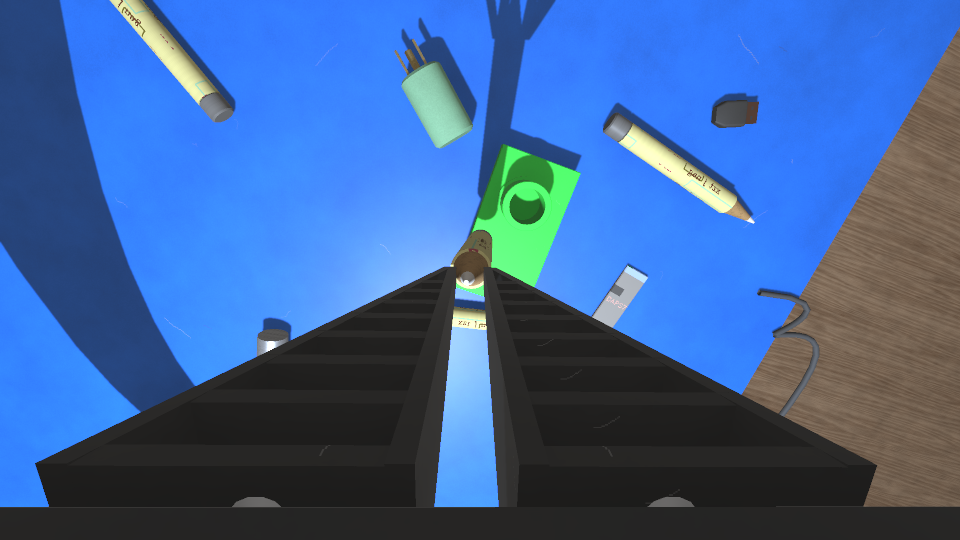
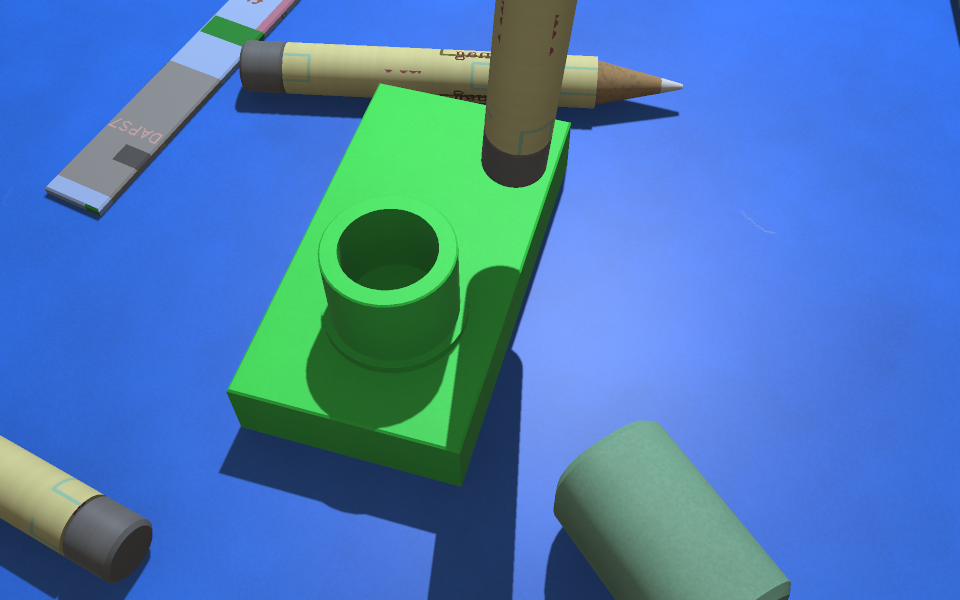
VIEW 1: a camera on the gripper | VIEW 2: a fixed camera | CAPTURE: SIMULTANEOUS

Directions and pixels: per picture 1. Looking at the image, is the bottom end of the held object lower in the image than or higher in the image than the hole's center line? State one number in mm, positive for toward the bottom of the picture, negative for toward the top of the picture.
22
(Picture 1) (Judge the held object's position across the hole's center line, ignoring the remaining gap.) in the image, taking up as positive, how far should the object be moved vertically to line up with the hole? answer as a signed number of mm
+22 mm
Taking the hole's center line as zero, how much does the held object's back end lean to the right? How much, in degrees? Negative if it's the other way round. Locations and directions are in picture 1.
-3
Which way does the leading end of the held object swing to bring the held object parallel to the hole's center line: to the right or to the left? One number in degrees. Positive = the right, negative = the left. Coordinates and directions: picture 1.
-3
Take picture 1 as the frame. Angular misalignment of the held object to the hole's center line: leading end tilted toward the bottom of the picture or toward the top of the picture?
Down
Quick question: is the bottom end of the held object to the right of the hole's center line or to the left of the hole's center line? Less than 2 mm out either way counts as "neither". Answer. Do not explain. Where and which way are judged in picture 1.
Left
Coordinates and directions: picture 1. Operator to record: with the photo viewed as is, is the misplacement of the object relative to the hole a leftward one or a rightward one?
Leftward
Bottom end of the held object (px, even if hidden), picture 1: [480, 241]
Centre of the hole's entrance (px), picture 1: [527, 206]
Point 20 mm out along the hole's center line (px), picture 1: [531, 210]
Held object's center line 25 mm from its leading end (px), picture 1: [479, 245]
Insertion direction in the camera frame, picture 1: [-0.02, -0.26, 0.96]
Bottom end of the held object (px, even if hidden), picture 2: [513, 163]
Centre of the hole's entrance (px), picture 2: [387, 248]
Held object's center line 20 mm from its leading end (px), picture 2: [521, 107]
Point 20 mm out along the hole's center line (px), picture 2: [380, 189]
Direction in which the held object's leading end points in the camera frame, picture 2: [-0.05, 0.48, 0.87]
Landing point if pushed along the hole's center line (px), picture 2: [513, 169]
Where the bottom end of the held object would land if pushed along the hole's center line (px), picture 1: [480, 240]
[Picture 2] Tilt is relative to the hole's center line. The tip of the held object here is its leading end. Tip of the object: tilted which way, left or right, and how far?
3° to the left
